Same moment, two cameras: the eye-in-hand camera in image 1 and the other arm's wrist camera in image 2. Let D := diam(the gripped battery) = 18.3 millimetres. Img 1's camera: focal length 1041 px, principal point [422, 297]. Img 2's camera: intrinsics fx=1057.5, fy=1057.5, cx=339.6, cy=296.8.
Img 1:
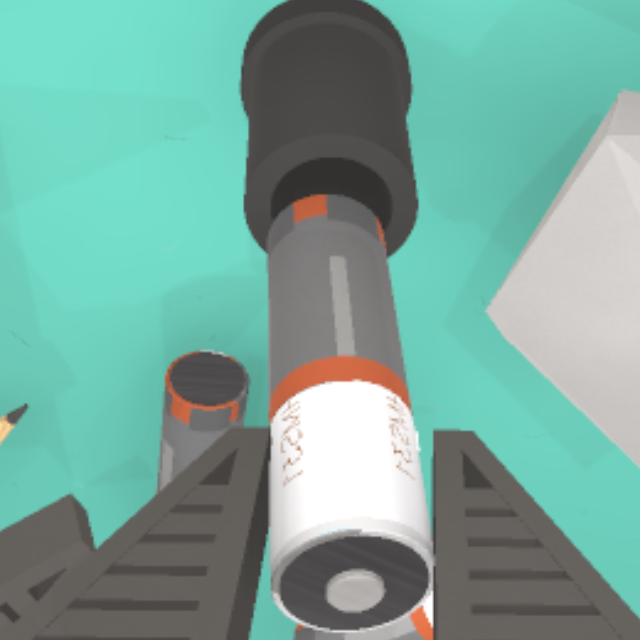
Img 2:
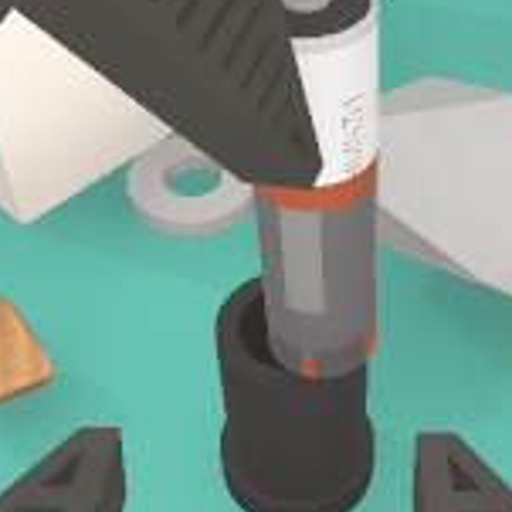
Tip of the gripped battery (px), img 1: [326, 241]
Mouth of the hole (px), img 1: [331, 208]
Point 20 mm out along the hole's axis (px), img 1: [335, 292]
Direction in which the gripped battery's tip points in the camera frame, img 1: [-0.12, -0.62, 0.78]
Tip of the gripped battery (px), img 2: [322, 337]
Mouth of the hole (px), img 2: [292, 326]
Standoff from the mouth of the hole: 0.5 mm
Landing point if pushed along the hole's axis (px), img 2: [322, 339]
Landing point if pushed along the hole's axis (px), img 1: [325, 239]
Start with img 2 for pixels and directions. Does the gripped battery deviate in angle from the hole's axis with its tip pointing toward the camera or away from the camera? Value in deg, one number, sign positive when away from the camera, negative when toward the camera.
-2
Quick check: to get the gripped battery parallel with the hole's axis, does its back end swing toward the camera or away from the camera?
Toward
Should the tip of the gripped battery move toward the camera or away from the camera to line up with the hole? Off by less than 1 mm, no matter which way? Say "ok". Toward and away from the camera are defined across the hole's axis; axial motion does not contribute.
Away
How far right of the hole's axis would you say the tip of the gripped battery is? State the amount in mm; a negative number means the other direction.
5.2
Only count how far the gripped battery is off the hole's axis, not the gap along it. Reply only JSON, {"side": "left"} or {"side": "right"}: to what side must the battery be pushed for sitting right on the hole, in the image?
{"side": "left"}
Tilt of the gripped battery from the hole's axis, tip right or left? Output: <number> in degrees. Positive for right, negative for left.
1
